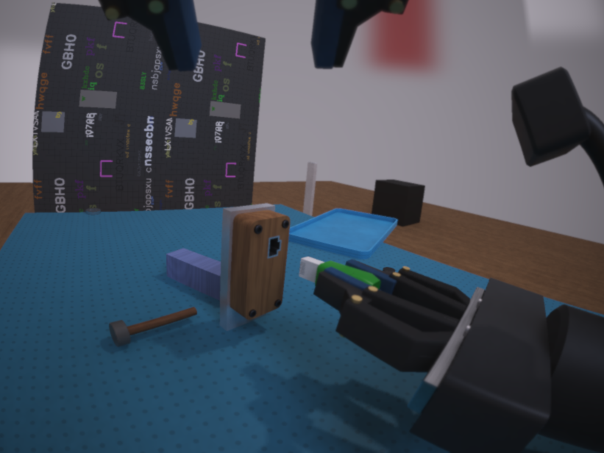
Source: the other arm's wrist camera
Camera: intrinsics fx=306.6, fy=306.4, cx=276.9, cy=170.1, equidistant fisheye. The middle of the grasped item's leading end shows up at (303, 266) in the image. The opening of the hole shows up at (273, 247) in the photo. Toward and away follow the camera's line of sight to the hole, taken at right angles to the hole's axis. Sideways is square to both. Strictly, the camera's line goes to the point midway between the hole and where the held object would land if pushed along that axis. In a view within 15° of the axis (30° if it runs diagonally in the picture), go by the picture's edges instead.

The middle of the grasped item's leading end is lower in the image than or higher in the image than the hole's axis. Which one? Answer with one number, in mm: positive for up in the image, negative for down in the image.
-3.7
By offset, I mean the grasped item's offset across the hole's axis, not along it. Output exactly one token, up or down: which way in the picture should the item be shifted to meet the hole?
up
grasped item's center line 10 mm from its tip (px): (316, 271)
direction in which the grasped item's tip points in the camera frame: [-0.70, -0.09, 0.71]
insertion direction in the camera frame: [-0.70, -0.13, 0.70]
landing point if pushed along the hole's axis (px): (273, 252)
